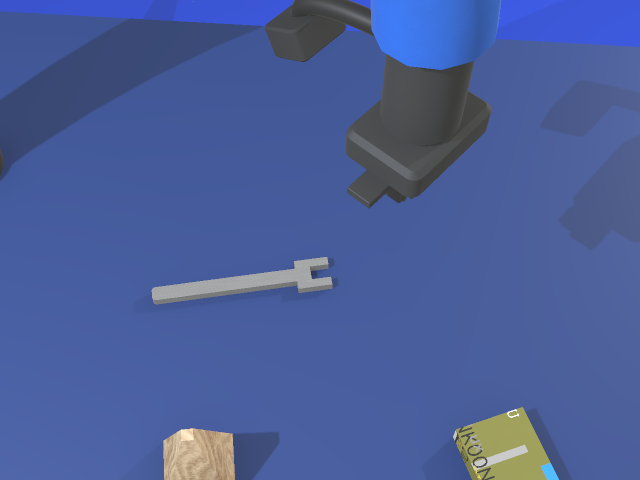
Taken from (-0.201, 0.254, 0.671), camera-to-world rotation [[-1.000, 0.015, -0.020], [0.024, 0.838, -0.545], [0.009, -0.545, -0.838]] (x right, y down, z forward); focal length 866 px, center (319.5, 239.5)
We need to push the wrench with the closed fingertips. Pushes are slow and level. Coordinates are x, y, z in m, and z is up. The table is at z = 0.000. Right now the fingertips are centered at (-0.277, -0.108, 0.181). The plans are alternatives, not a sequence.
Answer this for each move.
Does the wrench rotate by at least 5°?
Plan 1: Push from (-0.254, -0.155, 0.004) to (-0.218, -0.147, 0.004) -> No.
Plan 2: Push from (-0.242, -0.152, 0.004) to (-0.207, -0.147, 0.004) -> No.
